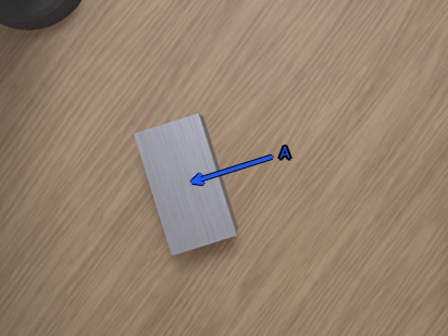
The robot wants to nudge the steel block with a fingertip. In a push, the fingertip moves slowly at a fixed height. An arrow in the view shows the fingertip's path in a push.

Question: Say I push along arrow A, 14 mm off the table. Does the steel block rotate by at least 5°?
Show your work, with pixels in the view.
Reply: The push goes from (271, 157) to (192, 181).
In the view, it goes mostly left.
The center of mass is at (188, 182).
The push's line passes through the center of mass.
Pushing left, through the center of mass, slides it with almost no turn.
Answer: No
